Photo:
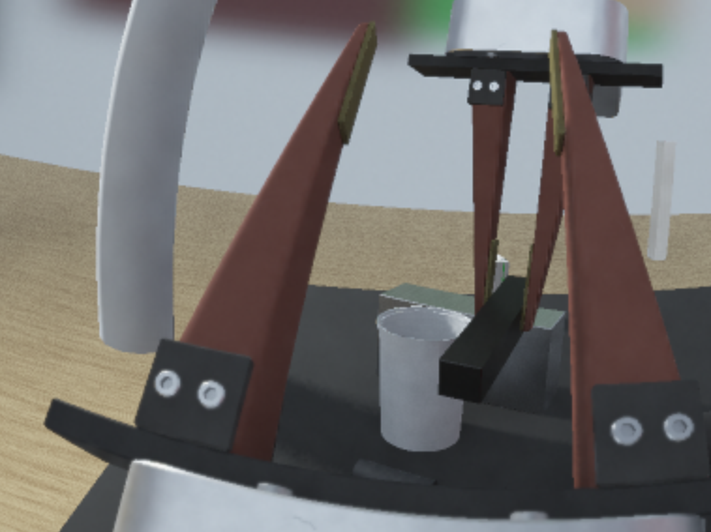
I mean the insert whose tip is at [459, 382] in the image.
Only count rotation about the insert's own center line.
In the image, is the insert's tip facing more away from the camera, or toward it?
toward
